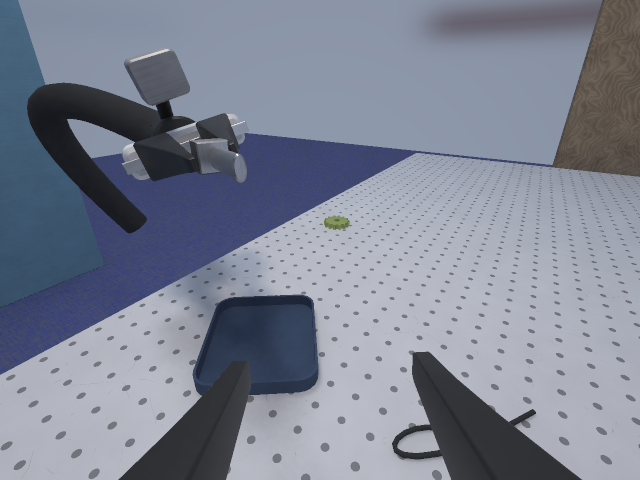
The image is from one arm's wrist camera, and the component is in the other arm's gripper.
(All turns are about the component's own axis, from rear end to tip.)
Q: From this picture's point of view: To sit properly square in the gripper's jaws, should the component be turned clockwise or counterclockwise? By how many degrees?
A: 15 deg counterclockwise
